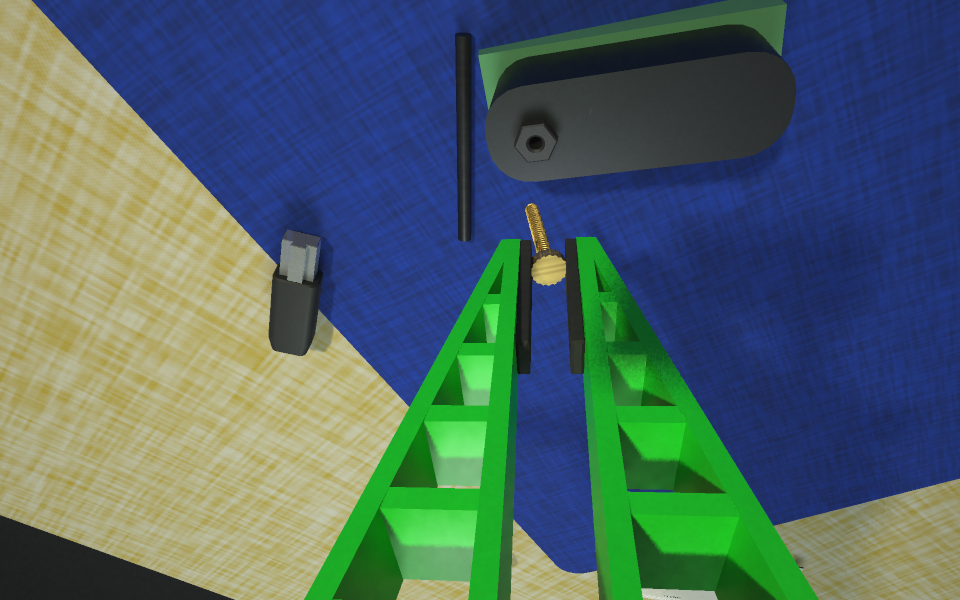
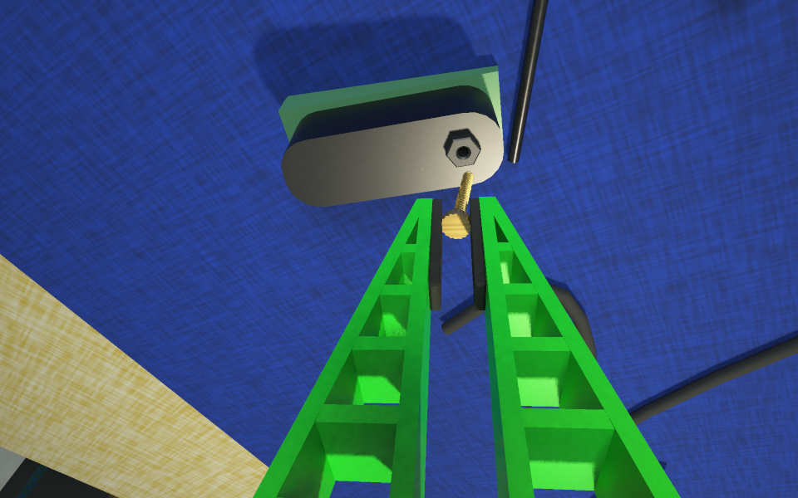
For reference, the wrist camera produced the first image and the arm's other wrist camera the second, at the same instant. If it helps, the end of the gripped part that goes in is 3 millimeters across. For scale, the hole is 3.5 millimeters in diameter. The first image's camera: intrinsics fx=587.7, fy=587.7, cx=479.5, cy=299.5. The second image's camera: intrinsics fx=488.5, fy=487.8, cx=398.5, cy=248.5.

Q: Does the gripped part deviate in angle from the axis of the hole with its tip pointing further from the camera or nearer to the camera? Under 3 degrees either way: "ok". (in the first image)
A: ok

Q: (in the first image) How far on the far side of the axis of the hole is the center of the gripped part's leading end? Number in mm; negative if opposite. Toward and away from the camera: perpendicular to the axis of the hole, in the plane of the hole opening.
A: 4.9

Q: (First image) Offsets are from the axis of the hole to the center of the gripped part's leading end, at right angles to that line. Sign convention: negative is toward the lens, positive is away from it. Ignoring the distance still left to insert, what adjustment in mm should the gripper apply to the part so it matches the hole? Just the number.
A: -4.9

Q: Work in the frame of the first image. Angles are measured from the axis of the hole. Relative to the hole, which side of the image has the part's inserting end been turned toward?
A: Left

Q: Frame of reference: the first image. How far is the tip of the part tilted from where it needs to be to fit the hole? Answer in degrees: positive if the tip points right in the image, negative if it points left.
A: -11.5°

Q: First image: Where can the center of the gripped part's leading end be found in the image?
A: [531, 208]

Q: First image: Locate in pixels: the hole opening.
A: [535, 144]

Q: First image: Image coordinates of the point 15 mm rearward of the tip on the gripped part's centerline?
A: [541, 245]

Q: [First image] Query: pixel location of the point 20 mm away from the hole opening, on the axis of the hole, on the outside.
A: [530, 181]

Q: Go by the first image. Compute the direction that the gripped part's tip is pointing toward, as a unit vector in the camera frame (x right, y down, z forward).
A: [-0.07, -0.62, 0.78]

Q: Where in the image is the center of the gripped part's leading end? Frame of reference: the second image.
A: [468, 175]

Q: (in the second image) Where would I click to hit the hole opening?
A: [463, 153]

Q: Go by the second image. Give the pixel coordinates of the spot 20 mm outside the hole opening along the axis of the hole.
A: [468, 185]

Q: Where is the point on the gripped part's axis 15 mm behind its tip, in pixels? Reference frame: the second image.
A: [460, 205]

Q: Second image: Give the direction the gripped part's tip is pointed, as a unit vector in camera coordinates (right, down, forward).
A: [0.23, -0.61, 0.76]

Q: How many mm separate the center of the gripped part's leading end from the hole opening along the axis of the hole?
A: 23.4 mm

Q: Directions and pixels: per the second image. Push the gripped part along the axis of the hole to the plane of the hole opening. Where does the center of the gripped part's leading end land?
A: [462, 138]

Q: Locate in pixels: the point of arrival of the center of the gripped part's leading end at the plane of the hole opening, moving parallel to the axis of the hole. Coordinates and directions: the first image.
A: [537, 162]

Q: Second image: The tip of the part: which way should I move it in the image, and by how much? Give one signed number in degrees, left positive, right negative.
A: 11.4°
